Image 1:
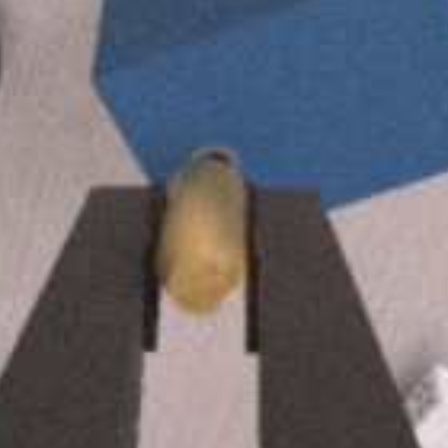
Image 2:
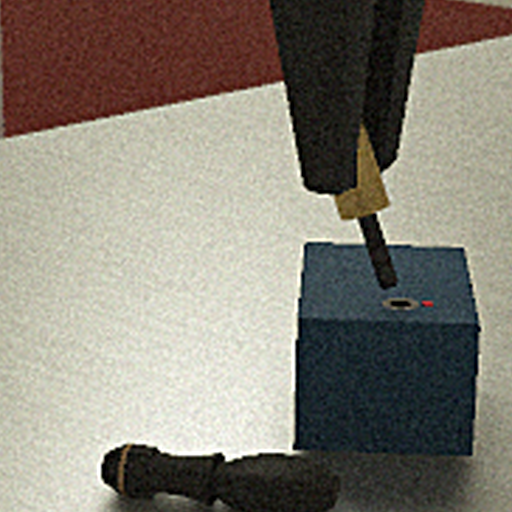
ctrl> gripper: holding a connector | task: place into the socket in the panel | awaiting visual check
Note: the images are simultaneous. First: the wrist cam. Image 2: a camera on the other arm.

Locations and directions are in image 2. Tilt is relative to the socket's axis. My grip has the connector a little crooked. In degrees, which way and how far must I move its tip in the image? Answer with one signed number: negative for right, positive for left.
20.4°
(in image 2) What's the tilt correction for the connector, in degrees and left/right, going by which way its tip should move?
20.4° left
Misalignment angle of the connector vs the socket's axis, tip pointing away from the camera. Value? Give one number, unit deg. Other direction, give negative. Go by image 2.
-8.1
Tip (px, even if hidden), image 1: [208, 166]
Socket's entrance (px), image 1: [215, 164]
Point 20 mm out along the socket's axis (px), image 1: [213, 261]
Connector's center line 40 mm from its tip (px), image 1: [200, 261]
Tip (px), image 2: [389, 287]
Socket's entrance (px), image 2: [400, 304]
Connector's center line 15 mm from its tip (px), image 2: [363, 207]
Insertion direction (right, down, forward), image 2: [-0.04, 0.95, 0.32]
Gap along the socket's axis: 3.1 mm
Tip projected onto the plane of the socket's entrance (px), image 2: [389, 303]
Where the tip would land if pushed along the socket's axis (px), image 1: [209, 152]
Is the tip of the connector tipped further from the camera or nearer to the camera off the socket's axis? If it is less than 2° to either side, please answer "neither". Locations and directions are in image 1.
Further
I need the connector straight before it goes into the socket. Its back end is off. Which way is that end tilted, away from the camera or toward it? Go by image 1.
Toward the camera.
